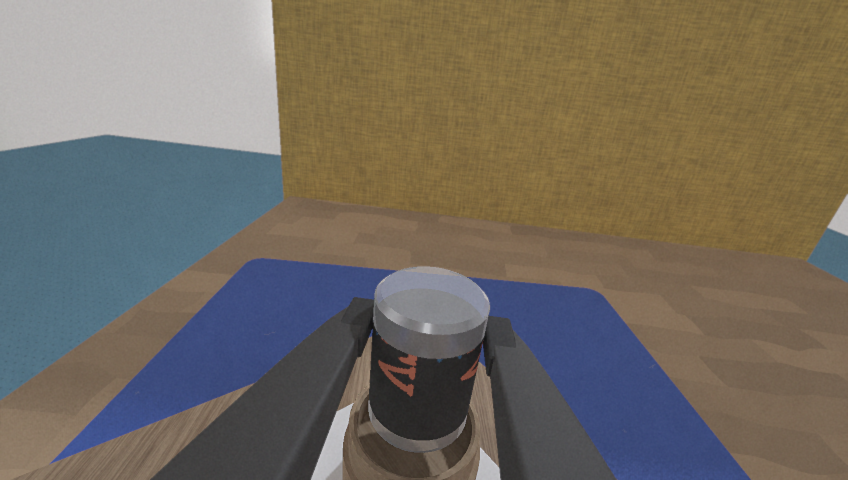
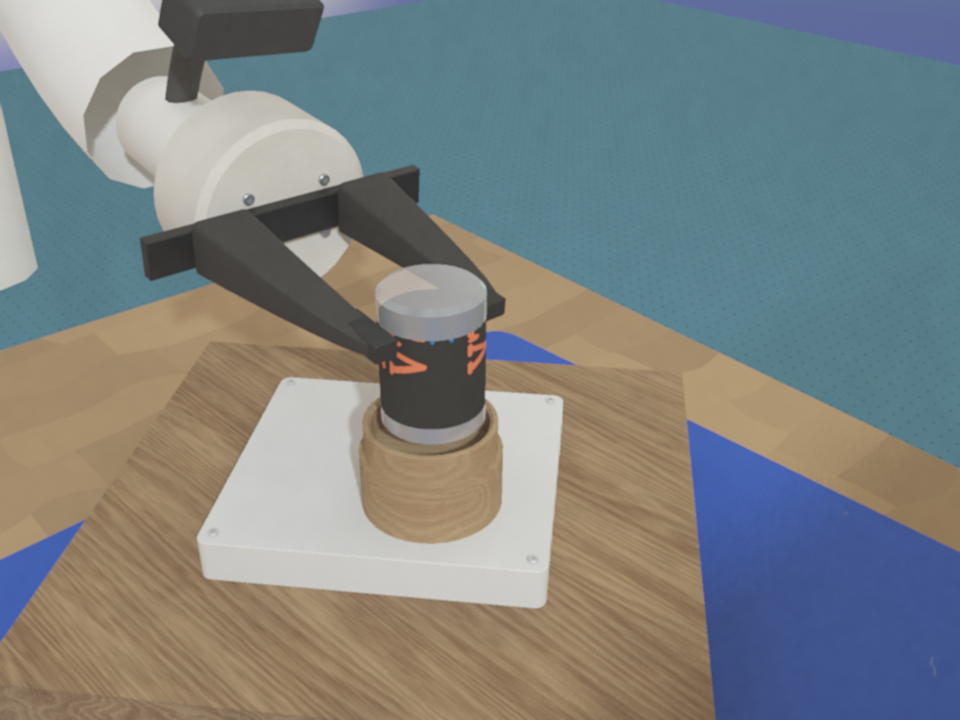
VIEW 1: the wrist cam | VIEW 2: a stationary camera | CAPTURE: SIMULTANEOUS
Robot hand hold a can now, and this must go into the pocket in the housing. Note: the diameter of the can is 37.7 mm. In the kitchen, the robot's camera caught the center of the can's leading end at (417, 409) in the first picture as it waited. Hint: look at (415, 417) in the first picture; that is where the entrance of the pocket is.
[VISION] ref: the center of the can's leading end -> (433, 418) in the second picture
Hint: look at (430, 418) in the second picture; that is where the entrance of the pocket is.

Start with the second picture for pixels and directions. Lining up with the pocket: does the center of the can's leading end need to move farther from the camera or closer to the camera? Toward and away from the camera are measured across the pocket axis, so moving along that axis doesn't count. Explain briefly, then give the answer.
The second picture: lower end at (433, 418), pocket at (430, 418)
The first picture: lower end at (417, 409), pocket at (415, 417)
Let g be the gap along the axis, d the offset away from the second picture's camera, and s the offset to the right in the second picture
s ≈ 1.1 mm
In the second picture it looks 0.0 mm out along the axis: 0.83 g + 0.56 d = 0.0
In the first picture it looks 2.8 mm out along the axis: 0.64 g - 0.62 d + 0.46 s = 2.8
Solving: g = 1.5 mm, d = -2.2 mm
Final answer: Farther
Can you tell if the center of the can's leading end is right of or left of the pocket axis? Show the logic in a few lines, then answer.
Lower end at (433, 418), pocket at (430, 418)
Gap along the axis ≈ 1.4 mm
Pushed straight in, it lands at (433, 421)
Its miss has a component of 3.0 px right
Scale that way ≈ 2.74 px/mm
Offset = 3.0 / 2.74 = 1.1 mm
Final answer: Right
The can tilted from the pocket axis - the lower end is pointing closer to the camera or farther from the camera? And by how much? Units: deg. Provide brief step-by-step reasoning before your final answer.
Lower end at (433, 418)
50 mm back along its center line: (431, 296)
If it were straight, that would be at (431, 295)
The difference has a component of 0.1 px closer to the camera
At about 1.34 px/mm, that's 0.1 / 1.34 = 0.1 mm
Its tail end leans asin(0.1 / 50) = 0° that way
Final answer: 0°
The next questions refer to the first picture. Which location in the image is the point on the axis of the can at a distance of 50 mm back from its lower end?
(431, 301)
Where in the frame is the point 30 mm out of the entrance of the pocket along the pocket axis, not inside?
(423, 357)
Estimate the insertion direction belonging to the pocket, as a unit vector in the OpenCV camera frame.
[-0.10, 0.91, 0.41]
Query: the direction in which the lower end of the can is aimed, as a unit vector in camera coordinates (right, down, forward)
[-0.10, 0.91, 0.41]
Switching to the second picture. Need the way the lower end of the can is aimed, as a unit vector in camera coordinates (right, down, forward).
[-0.01, 0.86, 0.51]
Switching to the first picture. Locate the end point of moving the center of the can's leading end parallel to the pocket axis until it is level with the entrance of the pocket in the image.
(417, 412)
